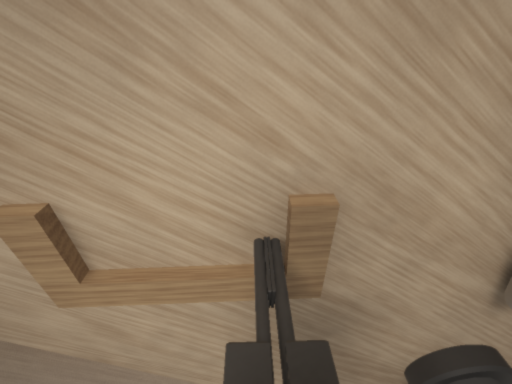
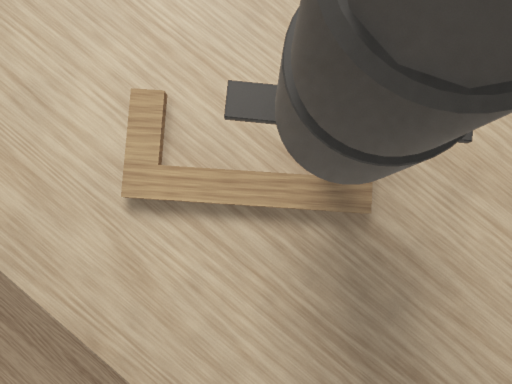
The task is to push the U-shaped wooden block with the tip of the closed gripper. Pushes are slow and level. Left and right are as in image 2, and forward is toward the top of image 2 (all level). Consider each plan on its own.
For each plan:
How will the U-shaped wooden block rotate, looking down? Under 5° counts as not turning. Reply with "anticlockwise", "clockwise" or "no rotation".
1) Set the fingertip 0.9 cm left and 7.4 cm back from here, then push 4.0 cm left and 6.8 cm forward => anticlockwise
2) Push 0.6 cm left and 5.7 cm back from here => clockwise
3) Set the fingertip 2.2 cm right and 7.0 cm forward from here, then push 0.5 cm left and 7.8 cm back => clockwise
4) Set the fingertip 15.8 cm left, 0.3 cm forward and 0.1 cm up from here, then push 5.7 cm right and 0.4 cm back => no rotation
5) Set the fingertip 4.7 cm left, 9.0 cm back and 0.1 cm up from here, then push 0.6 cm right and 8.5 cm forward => anticlockwise
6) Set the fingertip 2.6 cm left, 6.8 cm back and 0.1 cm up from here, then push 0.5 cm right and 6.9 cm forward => anticlockwise
